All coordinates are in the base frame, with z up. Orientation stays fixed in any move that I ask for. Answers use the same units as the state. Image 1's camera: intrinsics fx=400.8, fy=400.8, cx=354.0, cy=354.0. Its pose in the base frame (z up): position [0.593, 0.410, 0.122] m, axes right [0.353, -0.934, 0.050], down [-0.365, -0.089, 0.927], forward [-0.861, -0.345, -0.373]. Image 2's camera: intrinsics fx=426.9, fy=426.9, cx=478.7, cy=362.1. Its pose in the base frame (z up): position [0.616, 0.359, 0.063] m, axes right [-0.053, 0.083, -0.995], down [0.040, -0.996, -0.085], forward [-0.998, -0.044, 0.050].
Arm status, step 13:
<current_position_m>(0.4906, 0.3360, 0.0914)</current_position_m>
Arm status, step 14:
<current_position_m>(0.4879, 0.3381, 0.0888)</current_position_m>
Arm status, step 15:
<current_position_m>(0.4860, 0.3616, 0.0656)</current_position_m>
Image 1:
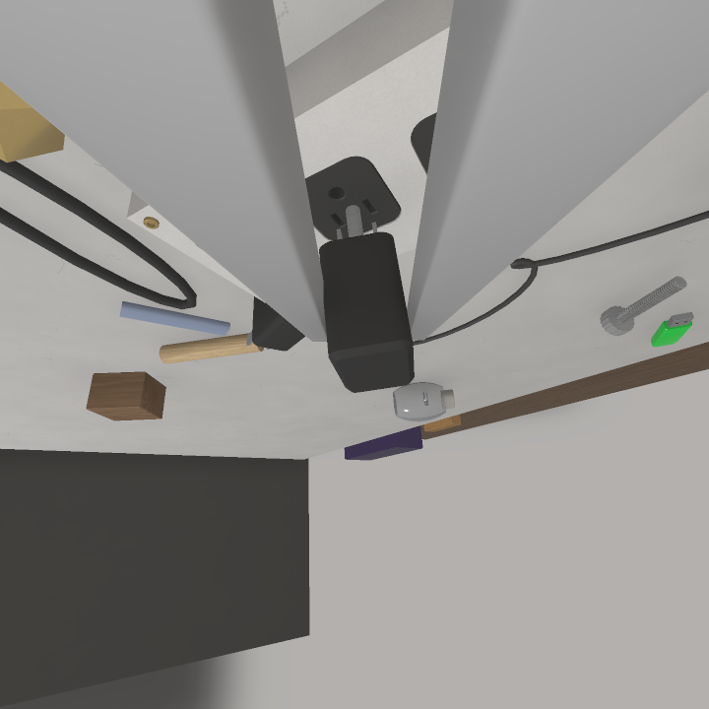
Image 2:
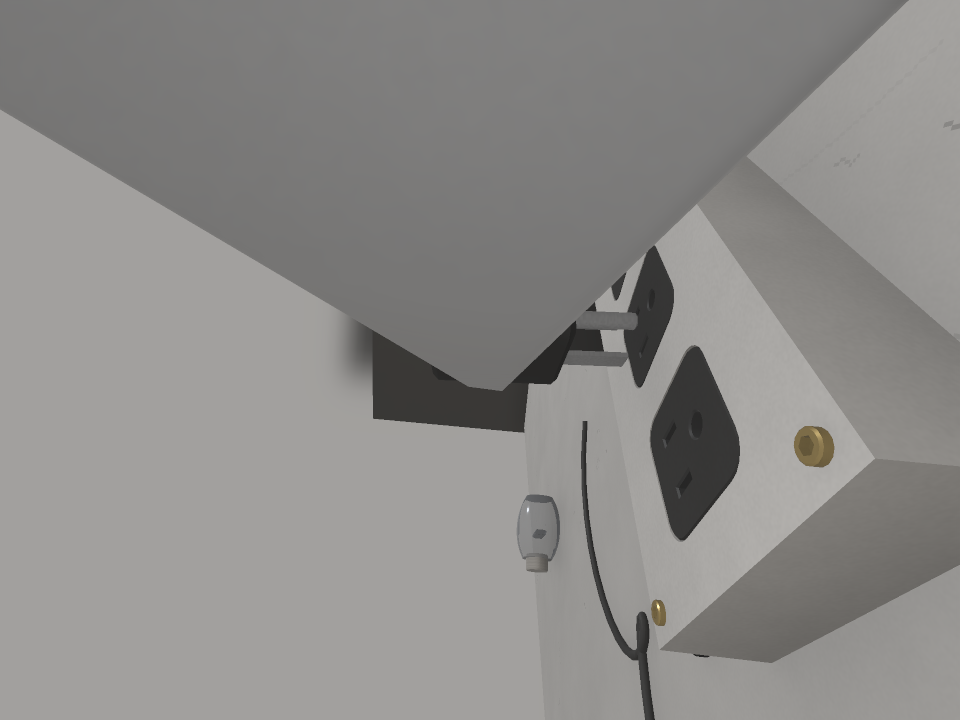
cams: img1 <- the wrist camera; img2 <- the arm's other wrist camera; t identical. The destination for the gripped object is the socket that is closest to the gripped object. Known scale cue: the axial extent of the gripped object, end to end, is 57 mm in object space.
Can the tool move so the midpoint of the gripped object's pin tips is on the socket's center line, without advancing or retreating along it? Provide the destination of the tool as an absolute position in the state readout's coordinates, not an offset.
(0.4894, 0.3660, 0.0656)
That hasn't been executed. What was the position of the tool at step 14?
(0.4879, 0.3381, 0.0888)
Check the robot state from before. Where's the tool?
(0.4860, 0.3616, 0.0656)
